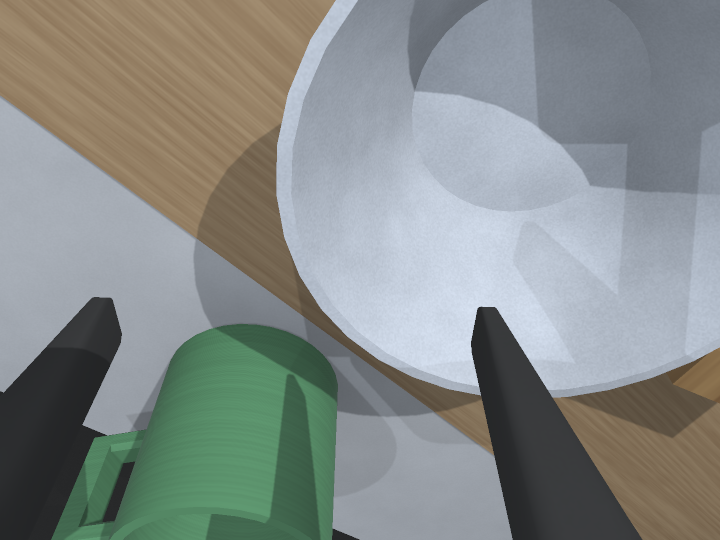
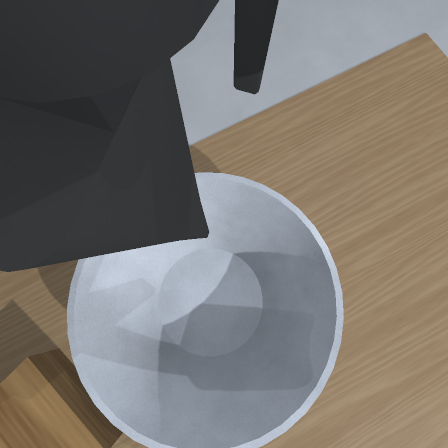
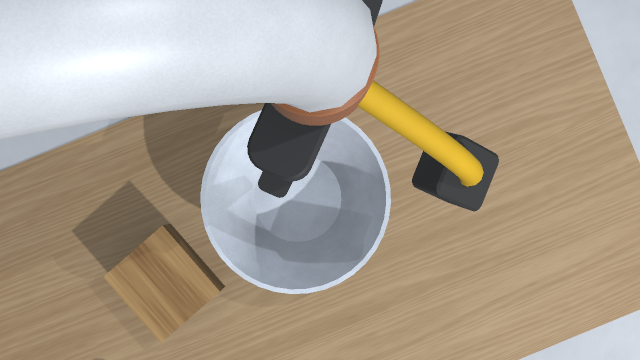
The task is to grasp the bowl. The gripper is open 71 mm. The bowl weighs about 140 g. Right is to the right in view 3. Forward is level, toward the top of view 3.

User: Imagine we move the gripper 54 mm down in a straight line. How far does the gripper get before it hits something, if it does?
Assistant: All the way
